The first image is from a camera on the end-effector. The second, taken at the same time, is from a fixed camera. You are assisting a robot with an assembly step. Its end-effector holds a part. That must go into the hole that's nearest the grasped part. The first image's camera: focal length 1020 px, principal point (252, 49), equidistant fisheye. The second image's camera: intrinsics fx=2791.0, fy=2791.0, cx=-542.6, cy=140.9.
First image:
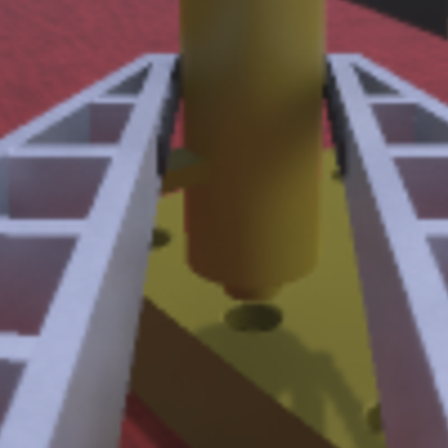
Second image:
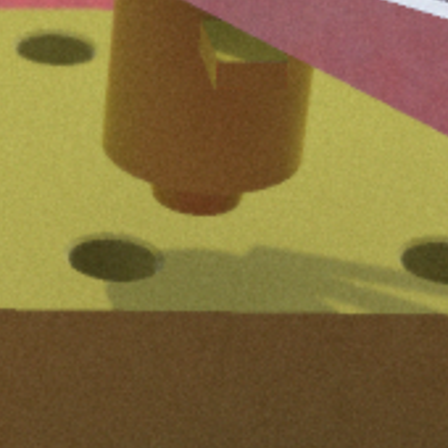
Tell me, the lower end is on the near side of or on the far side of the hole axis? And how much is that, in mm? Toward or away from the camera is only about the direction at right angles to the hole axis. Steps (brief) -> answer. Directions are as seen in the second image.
The second image: lower end at (196, 195), hole at (113, 256)
The first image: lower end at (252, 287), hole at (252, 315)
Let g be the gap along the axis, d the offset away from the second image's camera, and s the offset to the right in the second image
s ≈ 8.3 mm
In the second image it looks 7.7 mm out along the axis: 0.87 g + 0.49 d - 0.01 s = 7.7
In the first image it looks -0.1 mm across the axis (right is positive): 0.91 d + 0.42 s = -0.1
Solving: g = 11.2 mm, d = -3.9 mm
=> 3.9 mm to the near side
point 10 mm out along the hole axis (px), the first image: (252, 266)
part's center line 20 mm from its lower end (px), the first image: (252, 176)
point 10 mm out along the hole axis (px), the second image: (120, 180)
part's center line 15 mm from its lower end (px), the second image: (209, 74)
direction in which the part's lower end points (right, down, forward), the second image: [0.03, 0.89, 0.46]
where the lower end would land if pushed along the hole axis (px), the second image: (187, 281)
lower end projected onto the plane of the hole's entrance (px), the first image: (252, 344)
